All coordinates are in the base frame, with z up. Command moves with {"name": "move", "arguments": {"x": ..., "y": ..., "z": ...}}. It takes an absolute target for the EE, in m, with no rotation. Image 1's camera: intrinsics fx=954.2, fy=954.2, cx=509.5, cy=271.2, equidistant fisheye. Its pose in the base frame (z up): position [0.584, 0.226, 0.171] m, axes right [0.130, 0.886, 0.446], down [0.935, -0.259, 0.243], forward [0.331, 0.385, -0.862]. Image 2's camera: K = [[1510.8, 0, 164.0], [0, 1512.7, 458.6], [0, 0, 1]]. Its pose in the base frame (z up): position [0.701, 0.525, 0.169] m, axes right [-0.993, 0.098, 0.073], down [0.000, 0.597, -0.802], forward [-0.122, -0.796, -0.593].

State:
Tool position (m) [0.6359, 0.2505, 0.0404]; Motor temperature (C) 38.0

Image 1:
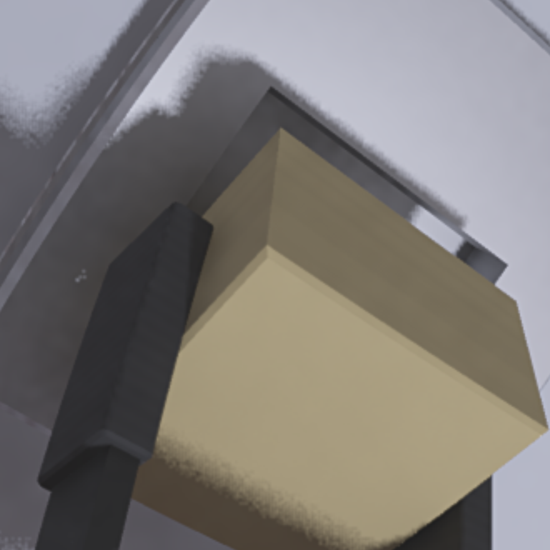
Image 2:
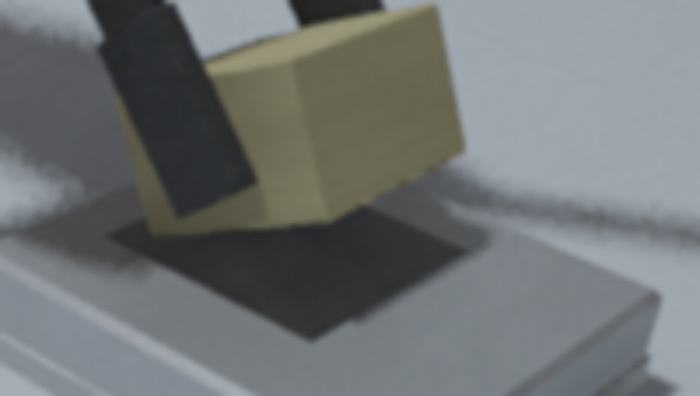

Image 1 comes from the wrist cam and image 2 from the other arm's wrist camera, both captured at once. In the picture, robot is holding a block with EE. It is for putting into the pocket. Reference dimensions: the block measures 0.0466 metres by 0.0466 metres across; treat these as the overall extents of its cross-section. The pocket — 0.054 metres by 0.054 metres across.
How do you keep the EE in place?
{"name": "move", "arguments": {"x": 0.6359, "y": 0.2505, "z": 0.0404}}

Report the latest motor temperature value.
38.0 C
